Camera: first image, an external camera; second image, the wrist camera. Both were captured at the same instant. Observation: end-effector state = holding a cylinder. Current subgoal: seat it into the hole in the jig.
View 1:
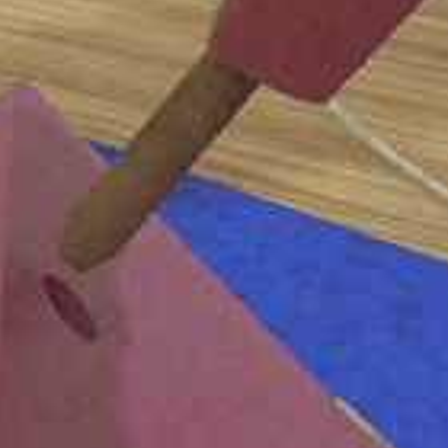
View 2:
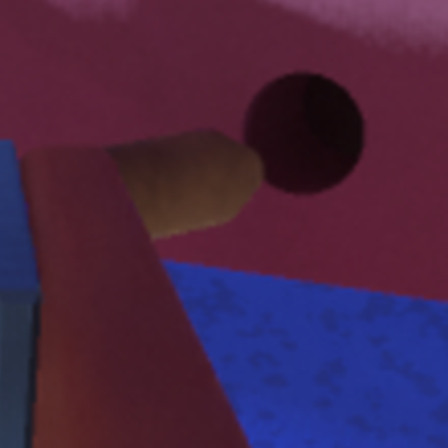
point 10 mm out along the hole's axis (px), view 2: (275, 148)
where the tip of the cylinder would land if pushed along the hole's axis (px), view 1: (53, 274)

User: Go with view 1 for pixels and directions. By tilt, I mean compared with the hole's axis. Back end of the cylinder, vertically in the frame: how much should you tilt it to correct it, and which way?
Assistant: 13°, down

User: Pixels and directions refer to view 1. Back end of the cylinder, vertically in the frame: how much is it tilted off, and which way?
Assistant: 13°, up
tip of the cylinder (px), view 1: (69, 262)
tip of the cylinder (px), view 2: (242, 170)
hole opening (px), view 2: (302, 133)

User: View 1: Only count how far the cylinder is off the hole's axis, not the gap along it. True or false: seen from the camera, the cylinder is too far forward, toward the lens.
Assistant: False
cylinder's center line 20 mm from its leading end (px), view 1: (207, 97)

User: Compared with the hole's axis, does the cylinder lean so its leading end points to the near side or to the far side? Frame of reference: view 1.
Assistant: near side
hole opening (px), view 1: (71, 308)
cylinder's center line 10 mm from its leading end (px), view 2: (143, 190)
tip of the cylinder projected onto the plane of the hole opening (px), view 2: (248, 166)
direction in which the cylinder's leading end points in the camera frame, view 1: [-0.64, 0.77, 0.02]
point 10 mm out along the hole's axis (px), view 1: (155, 246)
